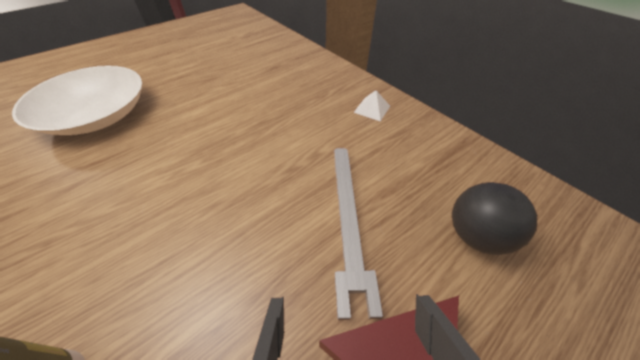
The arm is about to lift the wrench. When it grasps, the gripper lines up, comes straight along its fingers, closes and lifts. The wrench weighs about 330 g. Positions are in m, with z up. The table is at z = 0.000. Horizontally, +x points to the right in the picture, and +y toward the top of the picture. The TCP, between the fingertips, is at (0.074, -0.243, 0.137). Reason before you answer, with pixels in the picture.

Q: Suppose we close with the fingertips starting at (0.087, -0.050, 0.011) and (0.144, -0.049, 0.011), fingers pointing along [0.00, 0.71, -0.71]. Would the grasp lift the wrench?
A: Open fingertips: (339, 170) and (384, 170)
Their height above the table: 0.011 m
Way in: a finger hits the wrench at (339, 177).
Answer: No.
